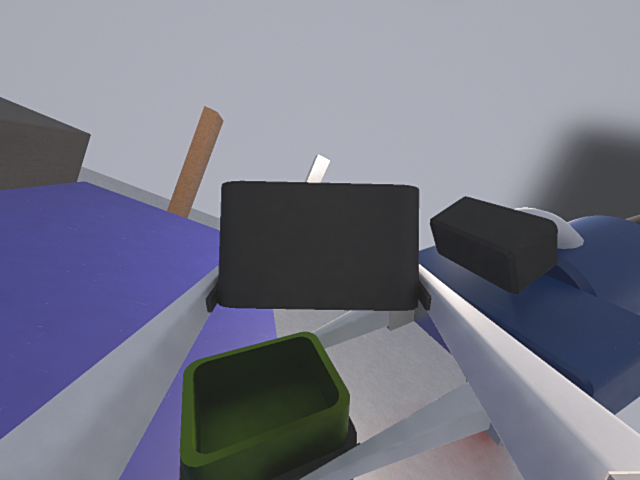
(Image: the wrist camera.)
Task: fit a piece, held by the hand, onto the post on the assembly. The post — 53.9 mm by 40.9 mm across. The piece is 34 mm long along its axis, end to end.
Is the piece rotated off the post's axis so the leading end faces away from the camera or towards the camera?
towards
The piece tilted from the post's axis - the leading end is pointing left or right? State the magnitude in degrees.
4 deg left
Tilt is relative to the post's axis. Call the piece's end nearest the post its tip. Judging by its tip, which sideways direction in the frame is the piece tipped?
Left
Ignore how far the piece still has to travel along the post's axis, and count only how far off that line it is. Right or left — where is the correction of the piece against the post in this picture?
Left
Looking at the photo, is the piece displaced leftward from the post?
No
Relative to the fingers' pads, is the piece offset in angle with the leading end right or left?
left
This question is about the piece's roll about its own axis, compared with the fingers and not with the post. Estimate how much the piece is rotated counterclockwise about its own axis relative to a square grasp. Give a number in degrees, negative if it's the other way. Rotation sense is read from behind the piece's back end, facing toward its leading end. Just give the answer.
+1
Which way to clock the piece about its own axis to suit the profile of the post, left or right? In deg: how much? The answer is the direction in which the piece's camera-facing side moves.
22 deg right
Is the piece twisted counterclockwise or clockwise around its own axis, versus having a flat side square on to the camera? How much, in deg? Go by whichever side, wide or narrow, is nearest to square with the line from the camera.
1 deg counterclockwise
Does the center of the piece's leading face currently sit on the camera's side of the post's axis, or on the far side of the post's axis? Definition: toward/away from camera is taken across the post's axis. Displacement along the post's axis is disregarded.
far side
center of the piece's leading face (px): (317,296)
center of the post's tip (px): (263,382)
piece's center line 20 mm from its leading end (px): (319,238)
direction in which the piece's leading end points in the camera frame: [-0.02, 1.00, -0.04]
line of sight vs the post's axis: 42 deg
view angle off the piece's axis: 81 deg
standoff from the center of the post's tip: 32 mm
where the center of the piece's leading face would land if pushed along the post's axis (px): (317,366)
